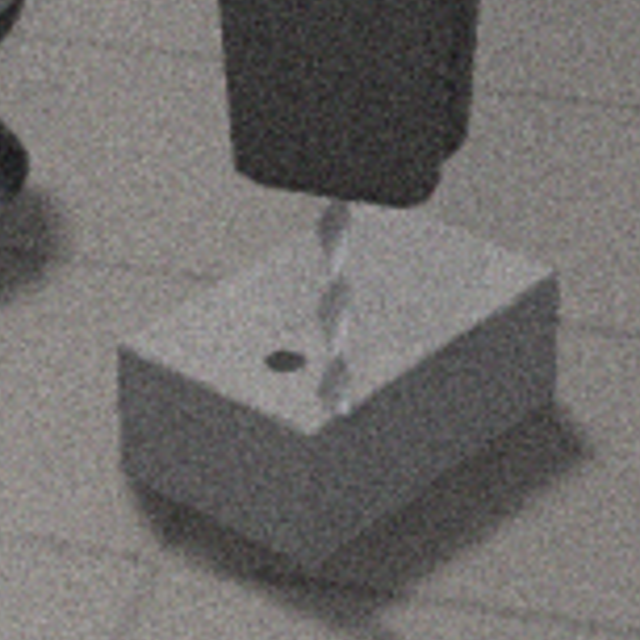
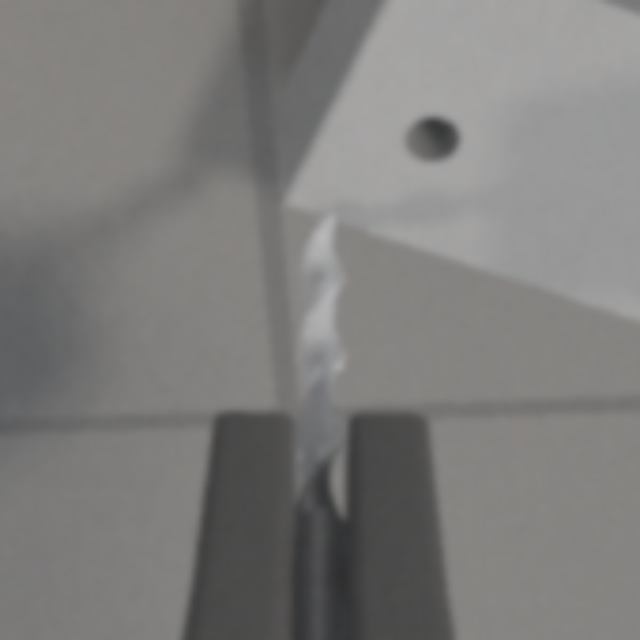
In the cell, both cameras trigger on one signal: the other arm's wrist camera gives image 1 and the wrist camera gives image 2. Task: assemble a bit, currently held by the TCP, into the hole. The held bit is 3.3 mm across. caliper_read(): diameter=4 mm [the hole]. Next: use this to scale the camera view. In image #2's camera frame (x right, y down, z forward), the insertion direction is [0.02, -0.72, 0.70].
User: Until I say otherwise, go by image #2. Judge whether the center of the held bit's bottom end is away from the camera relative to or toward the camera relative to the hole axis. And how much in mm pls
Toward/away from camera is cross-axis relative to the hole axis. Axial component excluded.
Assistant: 7 mm away
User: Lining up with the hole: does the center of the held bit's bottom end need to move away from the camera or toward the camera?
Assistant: Toward
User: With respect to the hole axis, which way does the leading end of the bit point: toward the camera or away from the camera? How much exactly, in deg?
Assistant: 0 degrees
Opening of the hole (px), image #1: [285, 361]
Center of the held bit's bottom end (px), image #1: [334, 406]
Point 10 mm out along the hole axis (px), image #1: [284, 269]
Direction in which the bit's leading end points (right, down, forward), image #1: [-0.01, 0.91, 0.42]
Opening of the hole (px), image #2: [432, 139]
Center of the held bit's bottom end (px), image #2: [323, 230]
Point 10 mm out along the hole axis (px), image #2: [436, 228]
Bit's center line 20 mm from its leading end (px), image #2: [321, 420]
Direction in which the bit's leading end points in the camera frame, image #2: [0.02, -0.72, 0.70]
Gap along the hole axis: 1 mm
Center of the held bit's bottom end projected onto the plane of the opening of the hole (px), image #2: [323, 220]
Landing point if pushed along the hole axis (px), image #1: [334, 418]
